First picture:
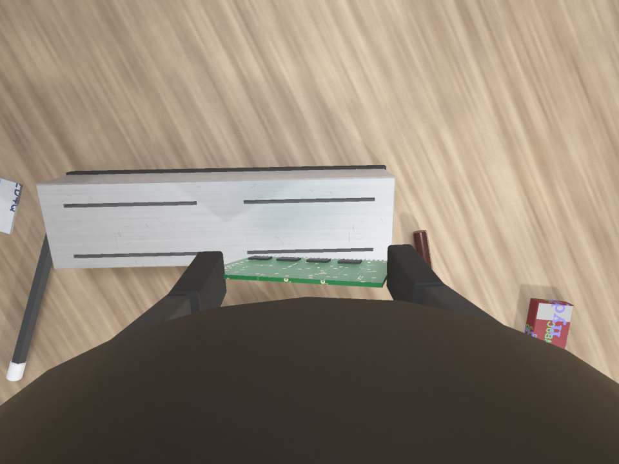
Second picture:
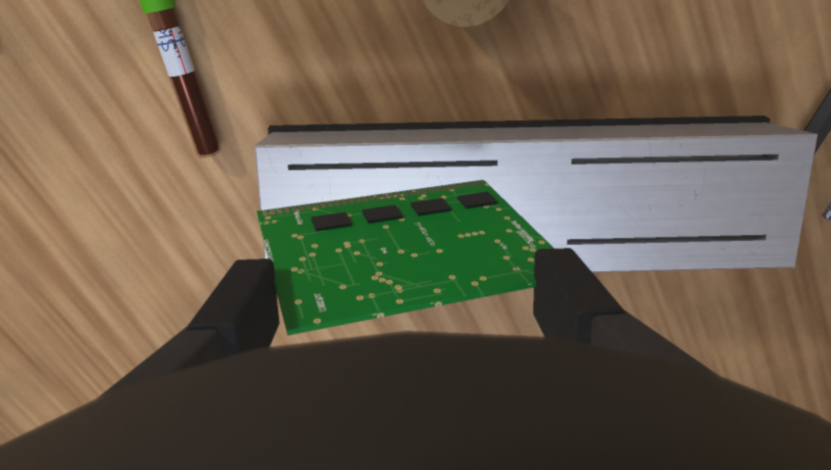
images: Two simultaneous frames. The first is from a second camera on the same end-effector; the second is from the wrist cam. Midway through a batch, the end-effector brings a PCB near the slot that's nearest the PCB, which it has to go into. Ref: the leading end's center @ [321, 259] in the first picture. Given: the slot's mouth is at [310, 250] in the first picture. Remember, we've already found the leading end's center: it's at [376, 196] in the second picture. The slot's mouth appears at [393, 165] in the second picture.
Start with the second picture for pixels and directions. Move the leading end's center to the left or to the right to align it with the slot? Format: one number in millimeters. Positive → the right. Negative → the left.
4.8

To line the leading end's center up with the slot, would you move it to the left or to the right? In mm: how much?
right, 4.8 mm

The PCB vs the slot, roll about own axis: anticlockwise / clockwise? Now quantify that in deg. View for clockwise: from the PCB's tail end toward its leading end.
anticlockwise, 1 deg

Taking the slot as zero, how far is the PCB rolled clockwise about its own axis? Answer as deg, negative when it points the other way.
-1

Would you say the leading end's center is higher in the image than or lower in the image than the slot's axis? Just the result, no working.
lower

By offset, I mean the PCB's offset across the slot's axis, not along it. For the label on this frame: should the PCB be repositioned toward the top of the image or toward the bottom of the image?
Top

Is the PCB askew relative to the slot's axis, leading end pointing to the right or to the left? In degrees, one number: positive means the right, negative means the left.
-17

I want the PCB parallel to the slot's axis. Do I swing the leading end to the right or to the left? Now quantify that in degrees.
right, 17 deg

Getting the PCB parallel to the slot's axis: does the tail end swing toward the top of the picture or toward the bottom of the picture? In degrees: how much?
up, 12 deg

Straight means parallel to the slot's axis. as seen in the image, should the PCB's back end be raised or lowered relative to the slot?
it should be raised.
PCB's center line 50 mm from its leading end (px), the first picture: [286, 277]
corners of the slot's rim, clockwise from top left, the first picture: [248, 250], [371, 247], [371, 251], [248, 254]
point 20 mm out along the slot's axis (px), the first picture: [311, 264]
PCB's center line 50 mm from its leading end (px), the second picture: [436, 291]
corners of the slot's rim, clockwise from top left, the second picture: [290, 164], [495, 160], [495, 166], [290, 170]
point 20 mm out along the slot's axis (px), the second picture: [392, 178]
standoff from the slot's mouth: 24.5 mm
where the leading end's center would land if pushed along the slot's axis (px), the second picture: [378, 178]
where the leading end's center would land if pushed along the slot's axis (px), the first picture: [319, 243]

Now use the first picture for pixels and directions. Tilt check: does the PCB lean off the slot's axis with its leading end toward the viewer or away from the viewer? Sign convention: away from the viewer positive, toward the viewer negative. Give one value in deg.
15
